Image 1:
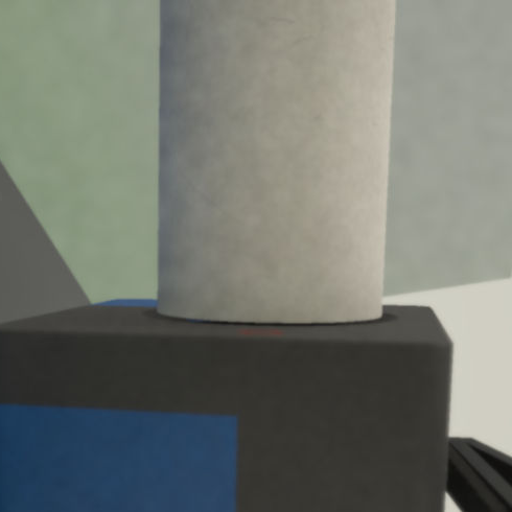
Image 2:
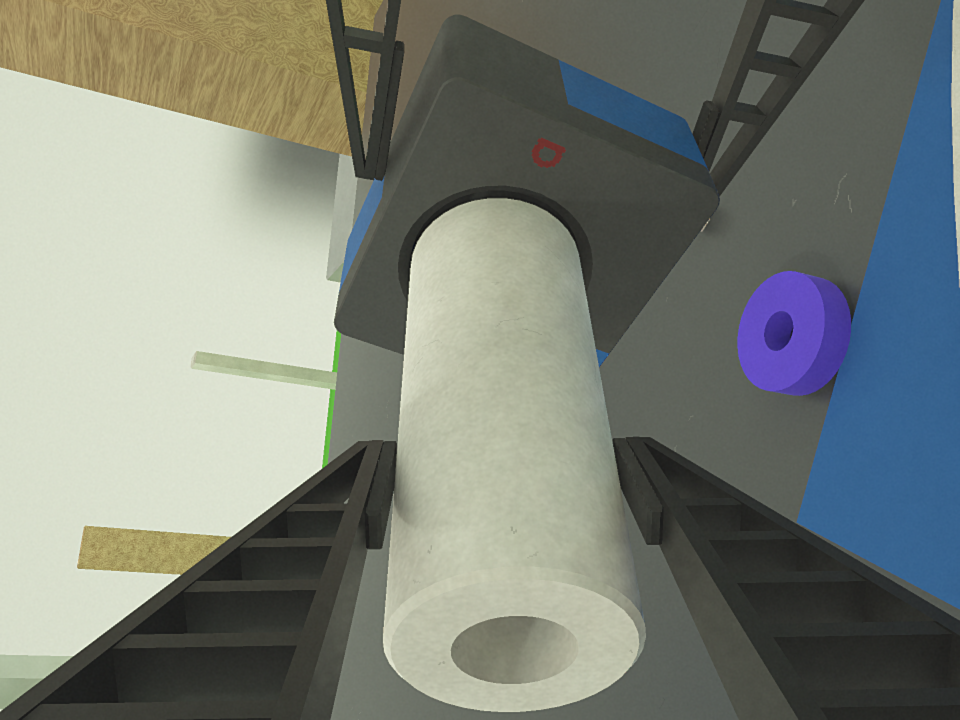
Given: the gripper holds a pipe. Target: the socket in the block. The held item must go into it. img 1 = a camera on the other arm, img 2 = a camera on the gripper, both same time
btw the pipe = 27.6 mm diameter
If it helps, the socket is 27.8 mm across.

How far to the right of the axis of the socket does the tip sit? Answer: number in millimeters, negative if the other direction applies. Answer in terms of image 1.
0
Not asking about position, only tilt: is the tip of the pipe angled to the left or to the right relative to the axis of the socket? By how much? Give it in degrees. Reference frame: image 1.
0°
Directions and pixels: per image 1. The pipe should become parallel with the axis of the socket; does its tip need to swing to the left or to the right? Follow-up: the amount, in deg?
0°
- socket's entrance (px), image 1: [267, 314]
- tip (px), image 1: [267, 312]
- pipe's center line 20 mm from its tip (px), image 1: [272, 147]
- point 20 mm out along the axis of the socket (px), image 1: [271, 149]
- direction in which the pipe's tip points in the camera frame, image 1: [-0.01, 0.99, 0.15]
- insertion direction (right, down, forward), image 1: [-0.01, 0.99, 0.15]
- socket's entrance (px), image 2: [495, 271]
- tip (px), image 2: [495, 271]
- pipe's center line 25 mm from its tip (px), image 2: [500, 374]
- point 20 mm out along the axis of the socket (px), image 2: [499, 351]
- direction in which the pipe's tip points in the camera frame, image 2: [-0.02, -0.66, 0.75]
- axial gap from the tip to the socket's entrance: 0 mm
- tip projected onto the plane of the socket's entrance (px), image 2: [495, 271]
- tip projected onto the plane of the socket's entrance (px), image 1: [267, 314]
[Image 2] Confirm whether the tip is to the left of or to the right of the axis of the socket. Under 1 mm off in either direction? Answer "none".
none
